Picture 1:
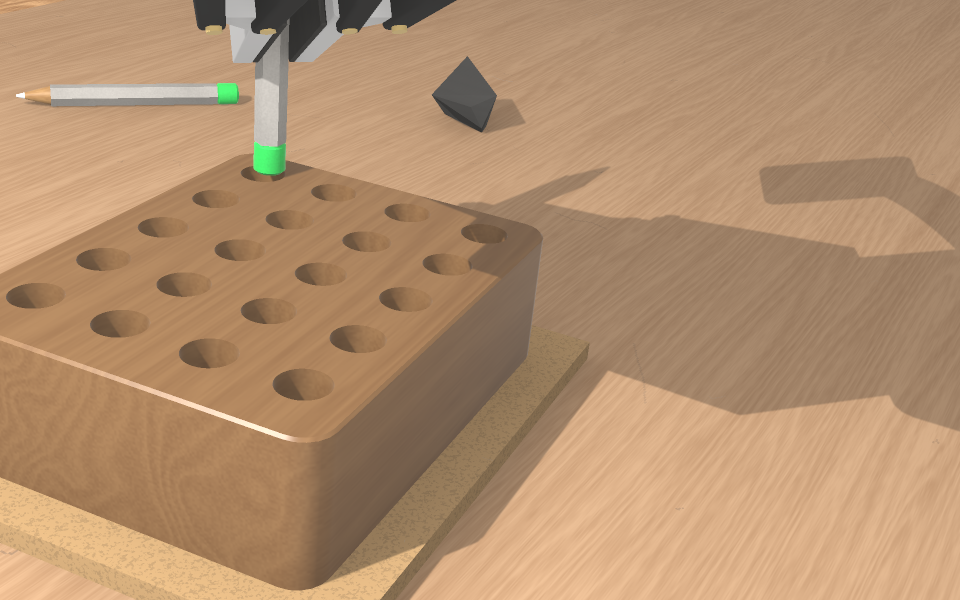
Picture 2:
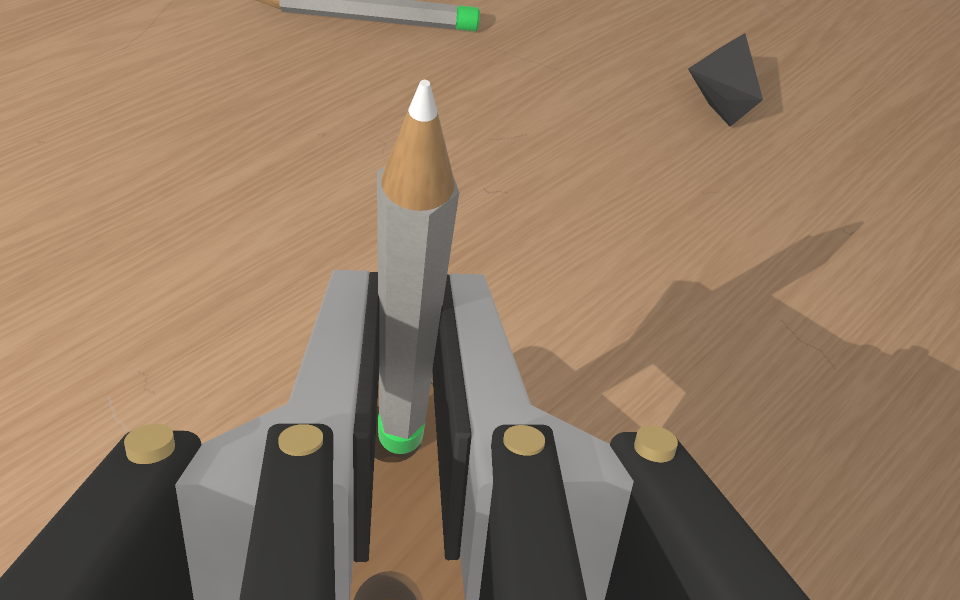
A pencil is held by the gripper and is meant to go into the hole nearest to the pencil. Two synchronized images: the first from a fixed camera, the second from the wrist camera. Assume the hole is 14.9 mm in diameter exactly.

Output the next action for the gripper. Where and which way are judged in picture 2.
Move the pencil 1.9 mm to the left. Then slide it straight in.
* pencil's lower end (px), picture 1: (269, 170)
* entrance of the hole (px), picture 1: (263, 173)
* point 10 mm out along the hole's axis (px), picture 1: (263, 145)
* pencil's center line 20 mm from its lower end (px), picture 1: (270, 113)
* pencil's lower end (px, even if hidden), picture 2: (400, 433)
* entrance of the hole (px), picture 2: (392, 432)
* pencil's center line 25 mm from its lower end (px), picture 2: (403, 390)
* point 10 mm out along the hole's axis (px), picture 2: (393, 416)
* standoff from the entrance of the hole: 1.2 mm
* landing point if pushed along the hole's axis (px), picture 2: (400, 435)
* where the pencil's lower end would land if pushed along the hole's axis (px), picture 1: (269, 174)
